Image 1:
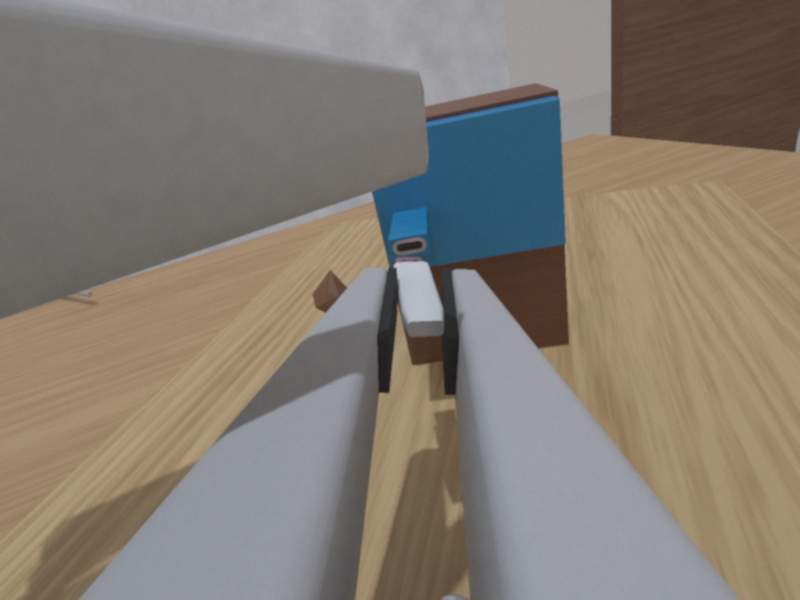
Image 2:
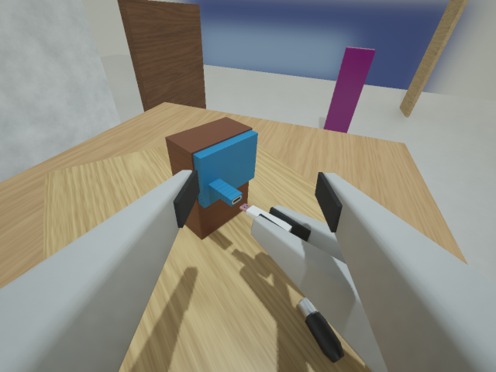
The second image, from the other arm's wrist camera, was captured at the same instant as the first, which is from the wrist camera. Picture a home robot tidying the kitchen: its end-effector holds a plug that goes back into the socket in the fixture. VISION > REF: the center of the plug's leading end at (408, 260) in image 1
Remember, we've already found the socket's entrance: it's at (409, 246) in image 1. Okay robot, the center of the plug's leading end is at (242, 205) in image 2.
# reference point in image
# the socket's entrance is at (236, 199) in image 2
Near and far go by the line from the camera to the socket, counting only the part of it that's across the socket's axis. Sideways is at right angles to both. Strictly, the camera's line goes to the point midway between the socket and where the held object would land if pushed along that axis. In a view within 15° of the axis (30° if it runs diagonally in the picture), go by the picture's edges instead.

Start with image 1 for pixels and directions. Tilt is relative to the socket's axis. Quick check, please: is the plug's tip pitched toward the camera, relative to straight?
No
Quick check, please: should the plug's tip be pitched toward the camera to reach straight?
Yes
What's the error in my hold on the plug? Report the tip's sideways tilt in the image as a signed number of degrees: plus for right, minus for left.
-7°
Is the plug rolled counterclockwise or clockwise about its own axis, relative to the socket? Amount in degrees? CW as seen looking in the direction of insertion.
11° clockwise
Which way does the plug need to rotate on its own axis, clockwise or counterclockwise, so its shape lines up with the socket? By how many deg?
11° counterclockwise
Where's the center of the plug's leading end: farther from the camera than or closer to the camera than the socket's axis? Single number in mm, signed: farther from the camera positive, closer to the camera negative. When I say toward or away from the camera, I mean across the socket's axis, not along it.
2.0
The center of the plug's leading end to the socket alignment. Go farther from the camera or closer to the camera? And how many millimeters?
2.0 mm closer
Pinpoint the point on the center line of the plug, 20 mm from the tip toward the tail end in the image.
(415, 287)
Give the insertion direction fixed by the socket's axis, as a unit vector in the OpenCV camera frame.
[0.05, -0.47, 0.88]
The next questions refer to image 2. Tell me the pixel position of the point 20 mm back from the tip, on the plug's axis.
(263, 217)
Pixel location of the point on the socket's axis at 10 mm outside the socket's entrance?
(245, 205)
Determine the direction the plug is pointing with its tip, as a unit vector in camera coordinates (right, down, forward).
[-0.81, -0.39, 0.43]
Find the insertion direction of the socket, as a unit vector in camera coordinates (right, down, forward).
[-0.74, -0.45, 0.51]
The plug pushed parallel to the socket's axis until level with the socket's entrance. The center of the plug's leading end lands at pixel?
(236, 201)
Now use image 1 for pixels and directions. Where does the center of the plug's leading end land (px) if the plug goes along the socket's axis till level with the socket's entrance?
(409, 252)
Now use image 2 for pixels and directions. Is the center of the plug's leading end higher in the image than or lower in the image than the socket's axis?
Lower
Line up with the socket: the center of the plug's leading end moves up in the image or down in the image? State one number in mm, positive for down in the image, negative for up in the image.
-1.6
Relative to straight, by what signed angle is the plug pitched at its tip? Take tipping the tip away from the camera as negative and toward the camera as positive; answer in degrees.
+5°
